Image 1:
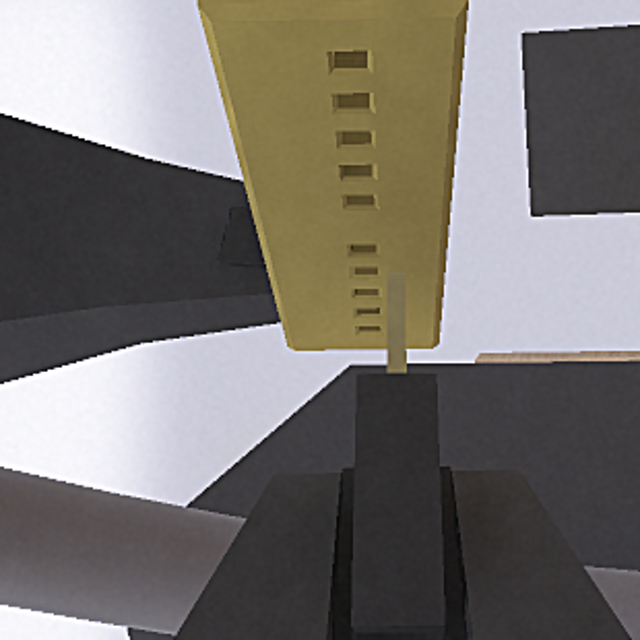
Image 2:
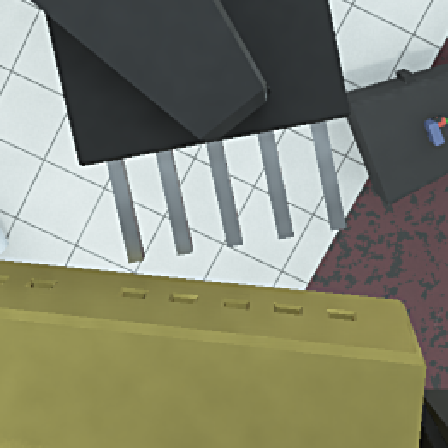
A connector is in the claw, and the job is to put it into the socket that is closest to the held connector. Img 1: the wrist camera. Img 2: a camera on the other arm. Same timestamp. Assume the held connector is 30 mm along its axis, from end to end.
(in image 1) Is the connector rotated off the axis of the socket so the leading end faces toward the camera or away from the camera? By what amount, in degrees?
Away, 15°

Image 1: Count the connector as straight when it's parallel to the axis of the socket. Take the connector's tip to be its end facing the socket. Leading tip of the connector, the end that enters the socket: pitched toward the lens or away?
Away

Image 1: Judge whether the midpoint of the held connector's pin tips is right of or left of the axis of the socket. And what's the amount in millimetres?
Right, 3 mm

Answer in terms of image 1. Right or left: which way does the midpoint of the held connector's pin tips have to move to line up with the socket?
Left

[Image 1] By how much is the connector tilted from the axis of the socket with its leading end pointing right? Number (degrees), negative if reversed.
1

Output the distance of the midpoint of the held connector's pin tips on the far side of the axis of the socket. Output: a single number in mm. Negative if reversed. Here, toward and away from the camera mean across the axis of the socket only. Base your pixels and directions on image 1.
0
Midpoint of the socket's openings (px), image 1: [366, 294]
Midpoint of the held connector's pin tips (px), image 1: [396, 346]
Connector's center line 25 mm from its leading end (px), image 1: [398, 625]
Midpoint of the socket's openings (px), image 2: [235, 303]
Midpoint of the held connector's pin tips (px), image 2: [235, 244]
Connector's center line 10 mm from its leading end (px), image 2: [215, 147]
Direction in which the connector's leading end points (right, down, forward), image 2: [0.22, 0.97, 0.11]
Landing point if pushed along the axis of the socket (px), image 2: [232, 294]
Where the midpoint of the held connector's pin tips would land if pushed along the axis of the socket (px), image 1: [396, 291]

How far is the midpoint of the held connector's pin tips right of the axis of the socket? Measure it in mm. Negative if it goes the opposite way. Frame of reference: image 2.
0

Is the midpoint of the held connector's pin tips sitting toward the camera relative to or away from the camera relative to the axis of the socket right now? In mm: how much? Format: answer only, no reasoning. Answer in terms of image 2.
Away, 3 mm

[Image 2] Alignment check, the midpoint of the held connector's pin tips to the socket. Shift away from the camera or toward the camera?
Toward
